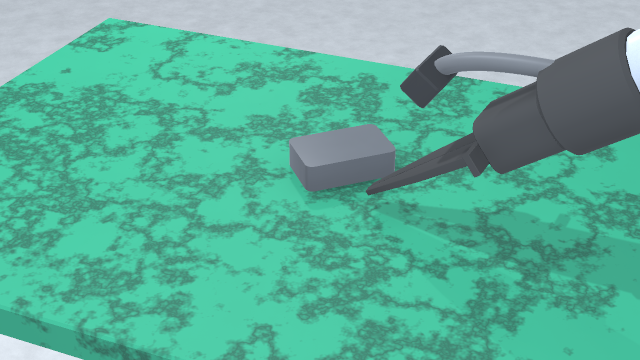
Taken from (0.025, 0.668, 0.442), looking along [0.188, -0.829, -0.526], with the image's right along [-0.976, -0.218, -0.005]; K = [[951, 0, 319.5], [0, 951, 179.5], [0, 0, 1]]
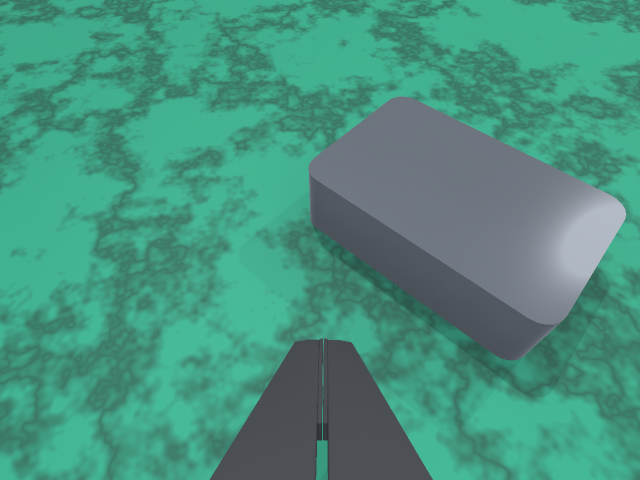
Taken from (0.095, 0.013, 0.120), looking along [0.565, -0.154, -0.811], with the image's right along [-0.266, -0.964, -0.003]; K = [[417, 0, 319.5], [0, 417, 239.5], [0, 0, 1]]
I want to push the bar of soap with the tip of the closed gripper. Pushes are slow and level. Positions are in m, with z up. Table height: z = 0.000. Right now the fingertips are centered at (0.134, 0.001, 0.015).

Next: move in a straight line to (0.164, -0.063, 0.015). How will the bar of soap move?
It slides, and turns counterclockwise by about 35° (seen from above).
